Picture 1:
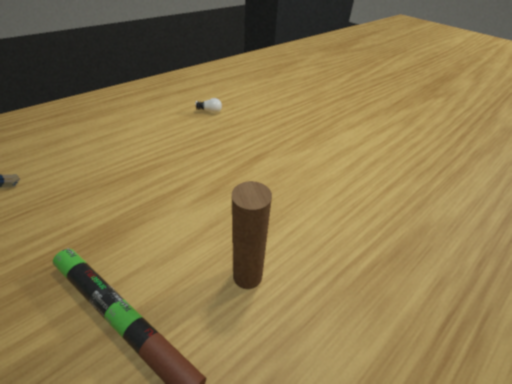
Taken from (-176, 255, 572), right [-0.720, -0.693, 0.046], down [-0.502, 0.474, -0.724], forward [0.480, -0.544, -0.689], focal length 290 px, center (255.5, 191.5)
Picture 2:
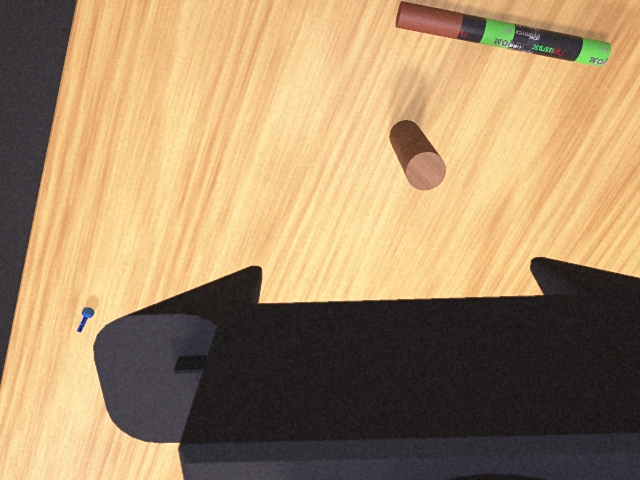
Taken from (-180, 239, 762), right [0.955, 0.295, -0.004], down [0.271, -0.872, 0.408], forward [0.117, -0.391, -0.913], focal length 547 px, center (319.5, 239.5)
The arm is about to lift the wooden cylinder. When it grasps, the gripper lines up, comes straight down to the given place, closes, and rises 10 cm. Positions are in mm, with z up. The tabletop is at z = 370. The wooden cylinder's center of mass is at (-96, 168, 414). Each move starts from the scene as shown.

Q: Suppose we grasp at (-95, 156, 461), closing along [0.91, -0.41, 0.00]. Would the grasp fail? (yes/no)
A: yes

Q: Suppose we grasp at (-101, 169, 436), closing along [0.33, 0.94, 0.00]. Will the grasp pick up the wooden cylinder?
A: Yes.

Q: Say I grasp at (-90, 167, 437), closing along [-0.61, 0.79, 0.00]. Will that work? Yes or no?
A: Yes

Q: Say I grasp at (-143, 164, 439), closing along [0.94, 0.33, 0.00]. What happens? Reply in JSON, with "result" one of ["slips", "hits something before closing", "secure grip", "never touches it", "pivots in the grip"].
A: {"result": "hits something before closing"}

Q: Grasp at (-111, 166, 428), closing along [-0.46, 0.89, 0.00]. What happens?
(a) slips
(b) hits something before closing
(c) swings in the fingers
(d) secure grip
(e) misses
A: a

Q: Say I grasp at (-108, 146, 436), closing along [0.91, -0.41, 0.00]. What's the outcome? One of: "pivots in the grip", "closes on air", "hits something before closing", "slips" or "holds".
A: closes on air

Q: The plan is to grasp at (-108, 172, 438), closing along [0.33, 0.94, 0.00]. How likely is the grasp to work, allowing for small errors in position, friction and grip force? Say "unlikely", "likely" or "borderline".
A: borderline

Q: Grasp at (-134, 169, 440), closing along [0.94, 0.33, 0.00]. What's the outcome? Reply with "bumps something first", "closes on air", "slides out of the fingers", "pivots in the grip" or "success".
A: bumps something first

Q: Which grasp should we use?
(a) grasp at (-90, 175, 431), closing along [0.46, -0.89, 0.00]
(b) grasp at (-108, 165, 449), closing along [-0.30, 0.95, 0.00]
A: (a)

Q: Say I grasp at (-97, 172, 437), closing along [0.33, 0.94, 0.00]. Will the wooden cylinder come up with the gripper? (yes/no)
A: yes
